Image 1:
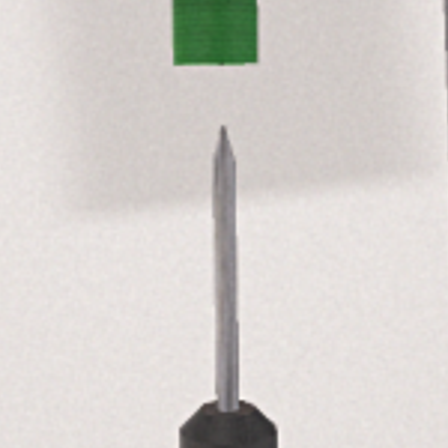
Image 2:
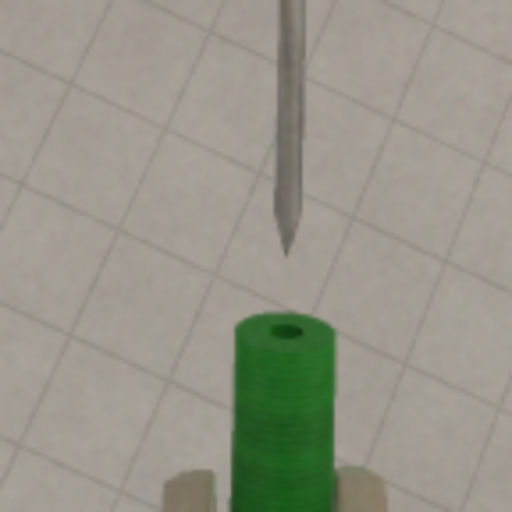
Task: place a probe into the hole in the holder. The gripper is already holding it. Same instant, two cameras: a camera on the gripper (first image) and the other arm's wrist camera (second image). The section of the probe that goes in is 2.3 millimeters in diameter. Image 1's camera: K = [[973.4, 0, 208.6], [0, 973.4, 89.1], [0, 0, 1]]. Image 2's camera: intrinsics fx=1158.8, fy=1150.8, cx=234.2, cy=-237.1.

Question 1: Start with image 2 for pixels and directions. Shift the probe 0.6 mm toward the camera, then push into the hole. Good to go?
Yes. It's already straight, so go ahead.
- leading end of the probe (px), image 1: (223, 125)
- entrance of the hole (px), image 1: (215, 64)
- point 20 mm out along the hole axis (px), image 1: (219, 267)
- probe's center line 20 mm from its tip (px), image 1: (226, 328)
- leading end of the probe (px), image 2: (286, 254)
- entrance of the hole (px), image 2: (285, 331)
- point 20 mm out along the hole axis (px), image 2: (290, 89)
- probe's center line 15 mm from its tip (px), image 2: (290, 75)
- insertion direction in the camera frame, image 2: [-0.03, 1.00, -0.09]
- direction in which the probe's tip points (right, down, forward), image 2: [-0.03, 1.00, -0.09]
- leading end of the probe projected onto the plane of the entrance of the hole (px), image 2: (285, 328)
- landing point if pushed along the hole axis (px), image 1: (221, 64)
